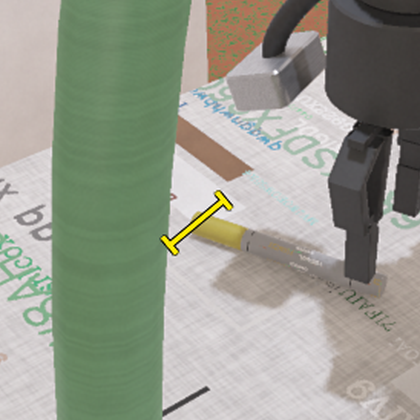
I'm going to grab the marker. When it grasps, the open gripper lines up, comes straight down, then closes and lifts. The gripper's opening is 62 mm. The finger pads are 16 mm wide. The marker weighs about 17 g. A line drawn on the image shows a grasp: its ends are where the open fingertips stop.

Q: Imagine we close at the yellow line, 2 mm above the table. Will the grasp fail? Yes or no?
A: No
